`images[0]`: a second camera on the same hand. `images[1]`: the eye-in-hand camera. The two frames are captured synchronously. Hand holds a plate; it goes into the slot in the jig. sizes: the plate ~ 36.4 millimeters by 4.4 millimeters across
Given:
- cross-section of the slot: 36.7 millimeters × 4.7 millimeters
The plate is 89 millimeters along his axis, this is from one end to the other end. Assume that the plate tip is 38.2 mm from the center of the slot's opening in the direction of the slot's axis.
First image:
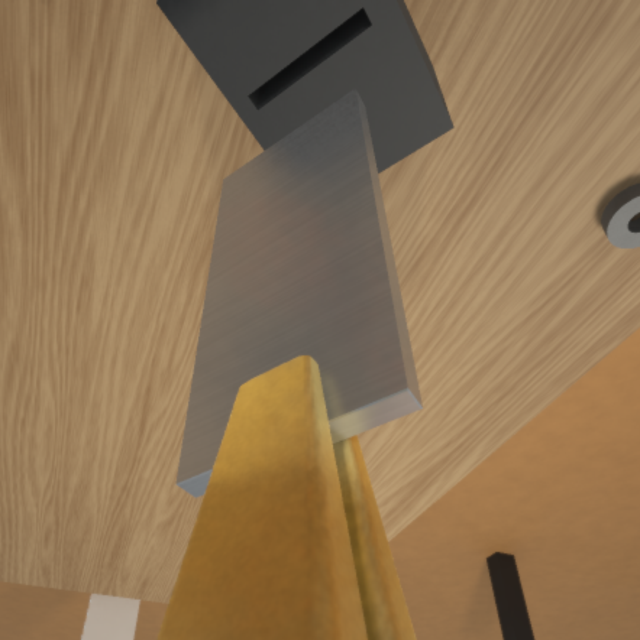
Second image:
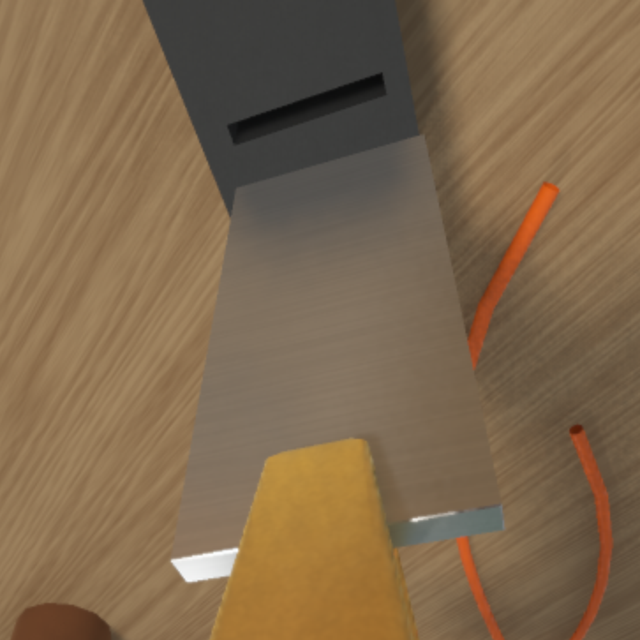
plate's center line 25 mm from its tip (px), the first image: x=290, y=200
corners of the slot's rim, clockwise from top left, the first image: x=247, y=96, x=363, y=7, x=372, y=25, x=257, y=110
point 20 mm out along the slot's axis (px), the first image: x=307, y=95

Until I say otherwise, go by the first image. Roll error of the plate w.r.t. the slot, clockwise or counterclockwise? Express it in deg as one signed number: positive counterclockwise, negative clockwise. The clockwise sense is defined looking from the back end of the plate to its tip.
-1
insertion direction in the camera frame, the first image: [0.00, -0.80, 0.60]

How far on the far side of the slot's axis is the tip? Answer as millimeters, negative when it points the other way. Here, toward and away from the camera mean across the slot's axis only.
+2.9

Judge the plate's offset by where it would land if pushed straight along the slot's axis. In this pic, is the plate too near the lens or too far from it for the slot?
Too far
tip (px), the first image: x=290, y=144
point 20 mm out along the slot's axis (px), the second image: x=305, y=144

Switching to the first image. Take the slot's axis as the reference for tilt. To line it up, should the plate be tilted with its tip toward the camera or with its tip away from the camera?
Tilt it 2° with its tip toward the camera.

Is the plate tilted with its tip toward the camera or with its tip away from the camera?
It's tilted 2° with its tip away from the camera.
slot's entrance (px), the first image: x=307, y=62
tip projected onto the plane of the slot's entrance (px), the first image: x=291, y=74
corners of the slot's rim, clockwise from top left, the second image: x=226, y=125, x=382, y=72, x=387, y=95, x=234, y=145
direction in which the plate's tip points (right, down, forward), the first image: [0.00, -0.78, 0.63]
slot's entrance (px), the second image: x=305, y=110
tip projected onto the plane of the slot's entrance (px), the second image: x=327, y=102
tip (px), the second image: x=330, y=172

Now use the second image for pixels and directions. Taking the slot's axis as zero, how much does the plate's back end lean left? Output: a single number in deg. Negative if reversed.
+1
